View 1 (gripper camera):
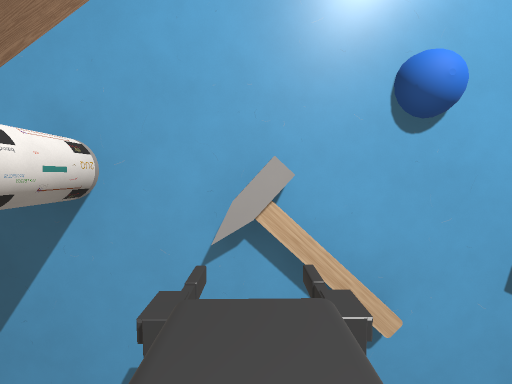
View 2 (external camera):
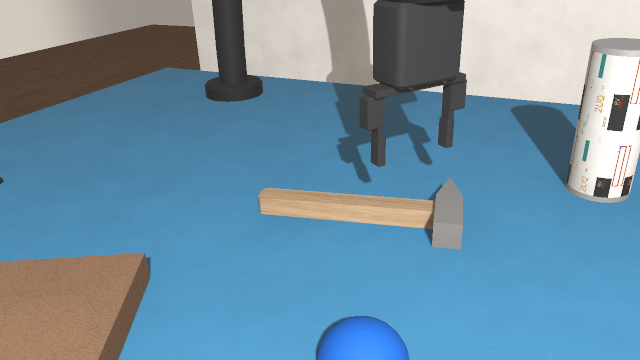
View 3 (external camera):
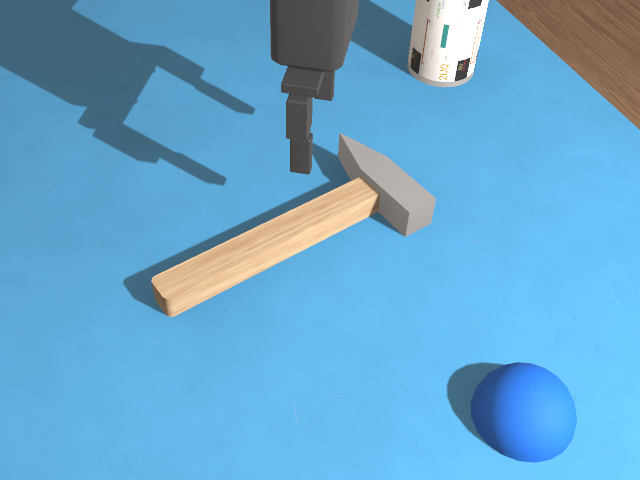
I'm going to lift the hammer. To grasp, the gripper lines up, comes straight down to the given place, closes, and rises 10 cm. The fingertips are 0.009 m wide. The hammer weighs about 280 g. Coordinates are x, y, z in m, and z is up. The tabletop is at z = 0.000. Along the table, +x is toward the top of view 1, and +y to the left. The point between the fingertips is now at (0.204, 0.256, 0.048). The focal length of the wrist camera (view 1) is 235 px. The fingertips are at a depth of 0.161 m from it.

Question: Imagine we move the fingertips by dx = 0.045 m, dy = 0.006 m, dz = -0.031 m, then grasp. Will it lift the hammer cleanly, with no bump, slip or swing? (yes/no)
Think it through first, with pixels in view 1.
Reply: Open fingertips: (205, 203) and (287, 203)
Their height above the table: 0.017 m
Way in: clear.
The fingers overlap it by 0.005 m from their tips.
Width at the pads: 0.029 m
Once gripped, the pads press on it about 5° from head-on.
Weight: about 280 g
Center of mass: (262, 204), 0.011 m horizontally from the middle of where it's gripped
The pads can hold that.
Answer: yes

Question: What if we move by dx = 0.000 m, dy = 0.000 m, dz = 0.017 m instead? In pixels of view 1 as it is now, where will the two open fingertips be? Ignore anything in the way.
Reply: (201, 286) and (308, 285)

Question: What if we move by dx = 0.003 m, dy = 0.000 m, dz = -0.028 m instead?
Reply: (213, 255) and (295, 254)

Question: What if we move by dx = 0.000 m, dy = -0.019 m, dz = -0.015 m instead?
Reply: (235, 265) and (323, 264)

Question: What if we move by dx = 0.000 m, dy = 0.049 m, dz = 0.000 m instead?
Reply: (134, 274) and (230, 273)

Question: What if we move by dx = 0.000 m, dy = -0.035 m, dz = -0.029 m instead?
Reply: (256, 258) and (337, 258)
